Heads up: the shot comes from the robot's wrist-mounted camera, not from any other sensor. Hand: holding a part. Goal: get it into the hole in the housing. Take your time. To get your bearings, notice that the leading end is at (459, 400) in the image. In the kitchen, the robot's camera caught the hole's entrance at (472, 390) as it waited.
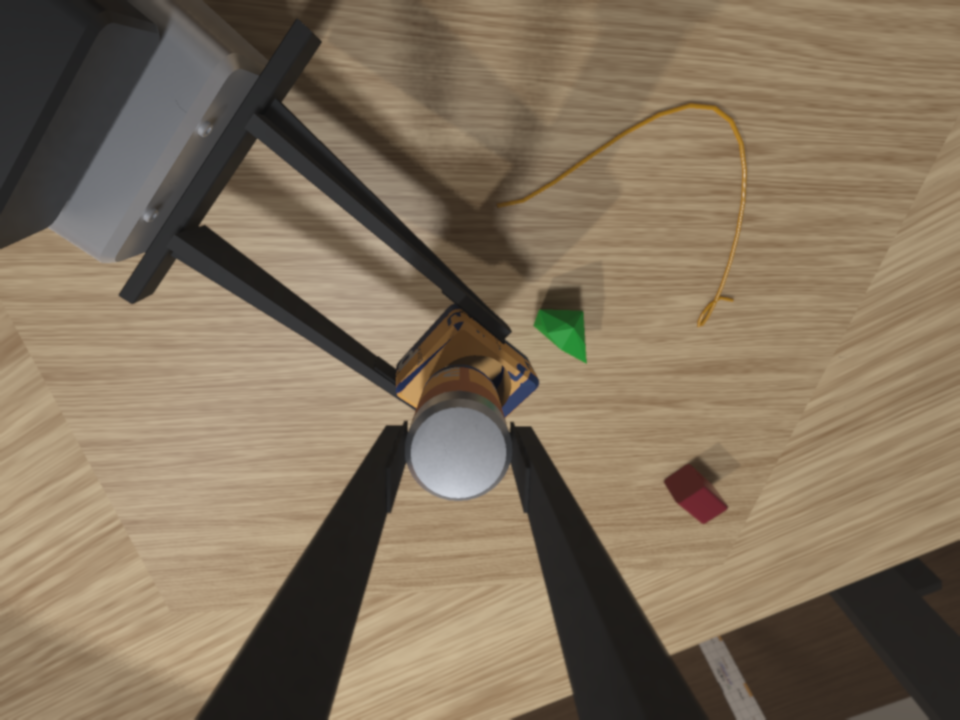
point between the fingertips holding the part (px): (458, 439)
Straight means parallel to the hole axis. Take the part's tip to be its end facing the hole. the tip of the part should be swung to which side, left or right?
left
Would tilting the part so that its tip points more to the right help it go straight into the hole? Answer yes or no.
no
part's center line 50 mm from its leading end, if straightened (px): (478, 489)
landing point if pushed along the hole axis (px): (458, 394)
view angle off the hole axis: 34°
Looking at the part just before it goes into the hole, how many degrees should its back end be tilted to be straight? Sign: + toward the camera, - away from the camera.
-20°
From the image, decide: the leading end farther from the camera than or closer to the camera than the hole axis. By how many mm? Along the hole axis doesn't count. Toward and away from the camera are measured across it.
0 mm
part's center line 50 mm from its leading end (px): (458, 444)
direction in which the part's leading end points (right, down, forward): [-0.04, -0.17, 0.98]
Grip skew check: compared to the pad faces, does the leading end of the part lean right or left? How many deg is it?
0°
